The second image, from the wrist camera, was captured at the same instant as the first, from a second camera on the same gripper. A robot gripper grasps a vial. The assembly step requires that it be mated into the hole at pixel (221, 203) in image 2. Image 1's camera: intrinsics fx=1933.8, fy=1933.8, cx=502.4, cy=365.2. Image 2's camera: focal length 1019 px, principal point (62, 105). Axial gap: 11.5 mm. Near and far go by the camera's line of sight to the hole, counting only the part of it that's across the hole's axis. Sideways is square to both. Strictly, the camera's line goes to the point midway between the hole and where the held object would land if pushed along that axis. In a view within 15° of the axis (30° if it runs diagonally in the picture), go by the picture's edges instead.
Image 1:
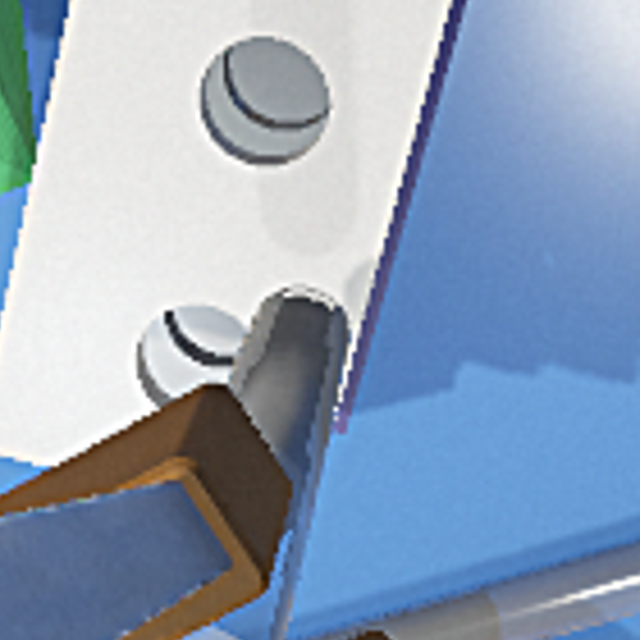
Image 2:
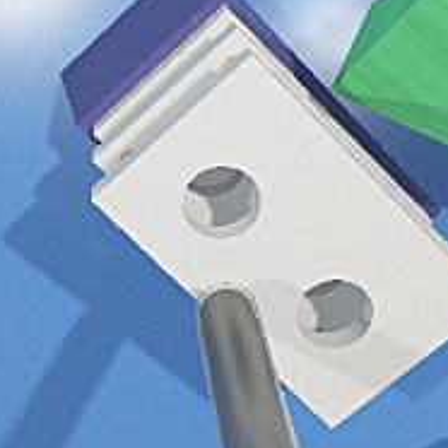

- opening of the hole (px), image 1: (198, 364)
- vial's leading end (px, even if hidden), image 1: (301, 332)
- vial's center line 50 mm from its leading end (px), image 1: (246, 510)
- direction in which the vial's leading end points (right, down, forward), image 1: [-0.01, -0.31, 0.95]
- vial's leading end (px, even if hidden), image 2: (225, 307)
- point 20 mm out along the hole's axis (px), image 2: (234, 251)
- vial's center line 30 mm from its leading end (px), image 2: (248, 407)
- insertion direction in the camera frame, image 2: [0.04, -0.30, 0.95]
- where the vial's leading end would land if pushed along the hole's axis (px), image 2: (218, 277)
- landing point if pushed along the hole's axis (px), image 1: (310, 302)

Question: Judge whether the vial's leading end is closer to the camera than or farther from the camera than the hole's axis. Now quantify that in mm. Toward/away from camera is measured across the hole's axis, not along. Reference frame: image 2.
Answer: farther, 14 mm
